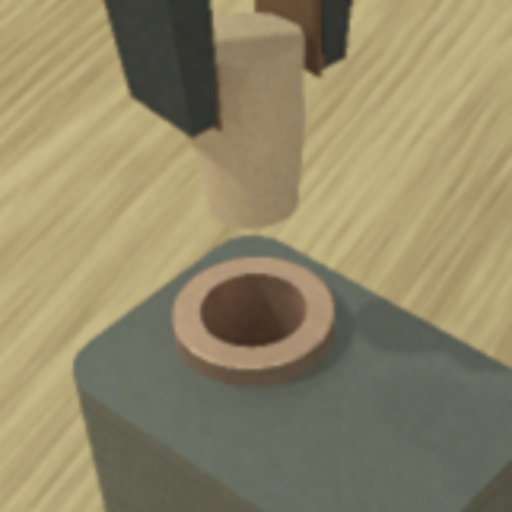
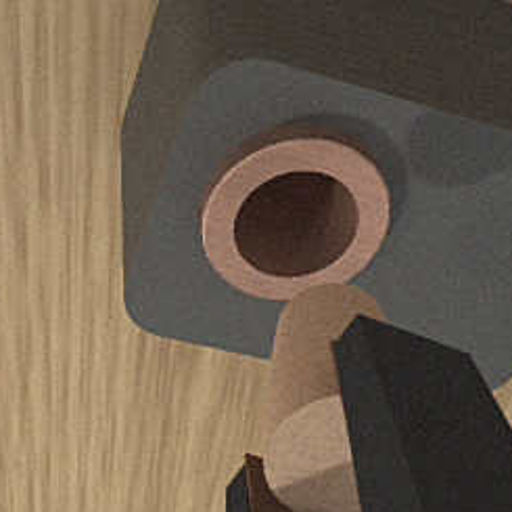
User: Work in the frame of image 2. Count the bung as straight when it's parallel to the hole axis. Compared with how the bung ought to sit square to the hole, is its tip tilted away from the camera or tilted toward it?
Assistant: Away from the camera

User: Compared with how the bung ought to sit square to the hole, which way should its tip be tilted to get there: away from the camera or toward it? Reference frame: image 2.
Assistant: Toward it

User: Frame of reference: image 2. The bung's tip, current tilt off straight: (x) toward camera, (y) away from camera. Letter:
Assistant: y

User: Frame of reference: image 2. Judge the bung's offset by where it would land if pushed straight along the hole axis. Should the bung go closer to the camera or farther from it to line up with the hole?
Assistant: Closer

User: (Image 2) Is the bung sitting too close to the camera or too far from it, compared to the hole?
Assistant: Too far

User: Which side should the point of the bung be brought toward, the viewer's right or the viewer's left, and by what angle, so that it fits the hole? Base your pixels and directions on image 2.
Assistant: The viewer's left, 3°

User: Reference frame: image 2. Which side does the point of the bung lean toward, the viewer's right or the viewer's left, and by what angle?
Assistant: The viewer's right, 3°

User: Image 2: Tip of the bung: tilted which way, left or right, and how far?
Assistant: 3° to the right

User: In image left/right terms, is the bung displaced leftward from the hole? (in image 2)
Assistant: No
